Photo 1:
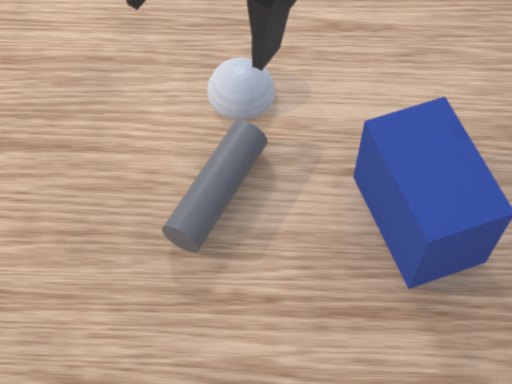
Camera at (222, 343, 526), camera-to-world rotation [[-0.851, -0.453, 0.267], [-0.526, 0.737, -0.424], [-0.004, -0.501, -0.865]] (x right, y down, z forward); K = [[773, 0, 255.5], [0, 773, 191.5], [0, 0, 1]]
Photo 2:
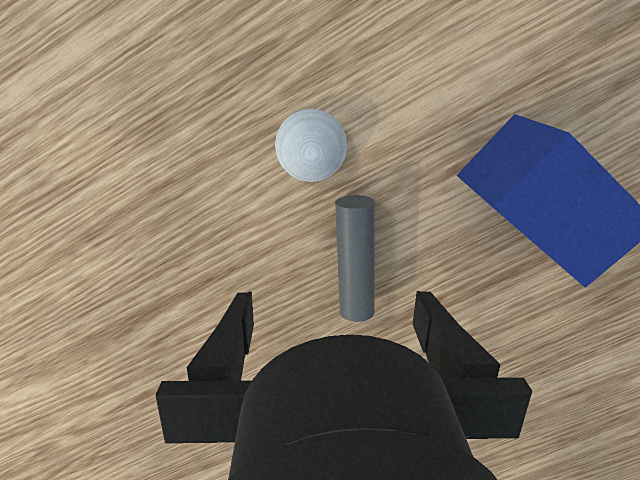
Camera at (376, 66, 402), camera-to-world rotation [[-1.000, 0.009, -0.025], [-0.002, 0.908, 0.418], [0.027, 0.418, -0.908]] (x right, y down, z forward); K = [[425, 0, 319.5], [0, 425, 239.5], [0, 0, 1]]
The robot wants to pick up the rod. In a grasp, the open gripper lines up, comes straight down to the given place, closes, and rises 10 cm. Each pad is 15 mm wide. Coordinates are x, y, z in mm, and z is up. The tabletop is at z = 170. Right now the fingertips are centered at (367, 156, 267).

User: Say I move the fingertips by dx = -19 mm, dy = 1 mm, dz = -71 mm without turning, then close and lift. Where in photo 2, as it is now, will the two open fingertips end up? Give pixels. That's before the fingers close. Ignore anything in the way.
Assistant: (304, 234) and (418, 234)

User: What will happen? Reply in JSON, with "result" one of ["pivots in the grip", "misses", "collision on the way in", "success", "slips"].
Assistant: {"result": "misses"}

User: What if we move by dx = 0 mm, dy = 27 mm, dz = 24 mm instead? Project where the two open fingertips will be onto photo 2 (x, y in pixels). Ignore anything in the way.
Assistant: (249, 413) and (422, 411)

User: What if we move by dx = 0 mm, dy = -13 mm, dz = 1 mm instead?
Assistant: (250, 280) and (418, 280)

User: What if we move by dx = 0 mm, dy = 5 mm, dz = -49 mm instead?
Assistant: (265, 259) and (390, 259)

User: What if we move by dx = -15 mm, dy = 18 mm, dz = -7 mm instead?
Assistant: (294, 334) and (442, 333)
